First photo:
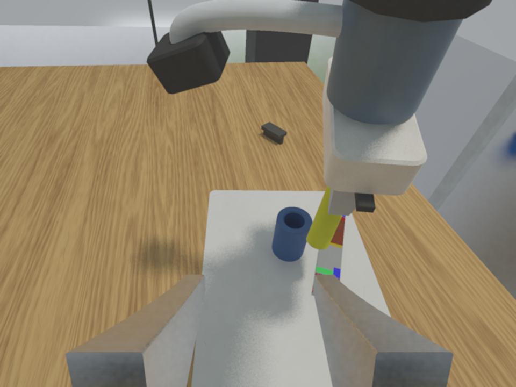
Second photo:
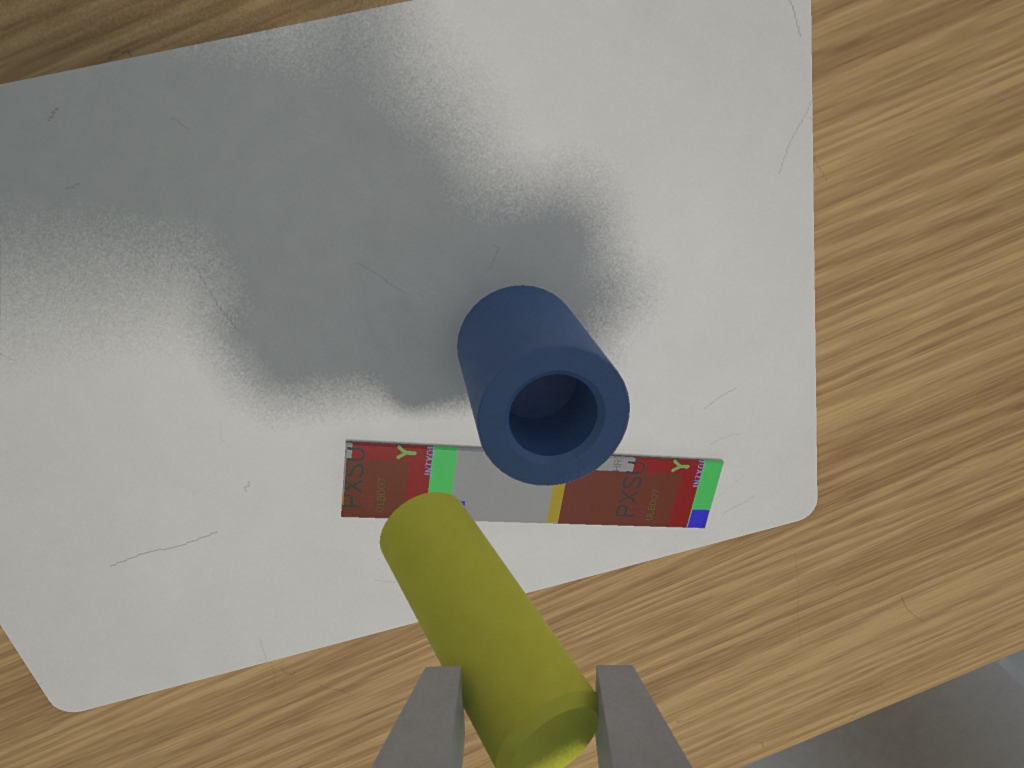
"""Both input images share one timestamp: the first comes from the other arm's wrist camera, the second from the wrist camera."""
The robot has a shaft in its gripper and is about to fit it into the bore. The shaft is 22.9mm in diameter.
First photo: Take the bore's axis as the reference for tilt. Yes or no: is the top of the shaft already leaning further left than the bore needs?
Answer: no
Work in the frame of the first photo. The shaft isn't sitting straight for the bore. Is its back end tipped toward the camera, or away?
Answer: Away
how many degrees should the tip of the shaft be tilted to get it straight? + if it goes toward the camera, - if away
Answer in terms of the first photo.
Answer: -21°
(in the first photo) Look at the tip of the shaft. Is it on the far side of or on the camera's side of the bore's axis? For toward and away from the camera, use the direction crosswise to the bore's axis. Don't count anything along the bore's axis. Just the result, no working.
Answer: Camera's side
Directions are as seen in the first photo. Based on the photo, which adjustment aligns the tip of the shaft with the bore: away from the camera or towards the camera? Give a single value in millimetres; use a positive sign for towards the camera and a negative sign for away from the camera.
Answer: -30.7
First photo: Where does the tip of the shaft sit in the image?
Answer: (316, 243)
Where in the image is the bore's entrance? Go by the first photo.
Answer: (294, 219)
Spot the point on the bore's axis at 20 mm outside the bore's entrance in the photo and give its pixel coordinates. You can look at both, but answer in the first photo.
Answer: (297, 207)
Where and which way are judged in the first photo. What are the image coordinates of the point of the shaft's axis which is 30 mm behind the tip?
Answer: (327, 218)
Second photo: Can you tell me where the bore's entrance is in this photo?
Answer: (555, 418)
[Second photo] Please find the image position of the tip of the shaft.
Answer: (420, 524)
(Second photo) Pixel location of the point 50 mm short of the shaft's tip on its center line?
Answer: (516, 680)
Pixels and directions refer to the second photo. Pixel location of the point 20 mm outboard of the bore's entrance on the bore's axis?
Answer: (573, 456)
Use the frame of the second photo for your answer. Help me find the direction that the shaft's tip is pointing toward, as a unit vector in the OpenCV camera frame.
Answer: [-0.47, -0.48, 0.74]
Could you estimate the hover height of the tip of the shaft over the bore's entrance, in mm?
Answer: 9.3 mm
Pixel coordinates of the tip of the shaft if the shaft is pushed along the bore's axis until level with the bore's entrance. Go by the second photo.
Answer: (418, 504)
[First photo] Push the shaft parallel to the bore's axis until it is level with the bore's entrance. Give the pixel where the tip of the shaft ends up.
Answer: (314, 249)
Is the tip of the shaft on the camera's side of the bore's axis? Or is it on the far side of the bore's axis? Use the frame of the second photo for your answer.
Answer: Far side
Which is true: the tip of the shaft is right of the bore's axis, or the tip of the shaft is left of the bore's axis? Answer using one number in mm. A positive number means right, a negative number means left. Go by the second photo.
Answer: -39.7
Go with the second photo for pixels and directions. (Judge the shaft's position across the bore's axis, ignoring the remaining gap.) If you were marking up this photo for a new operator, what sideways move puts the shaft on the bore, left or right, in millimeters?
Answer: Right, 39.7 mm
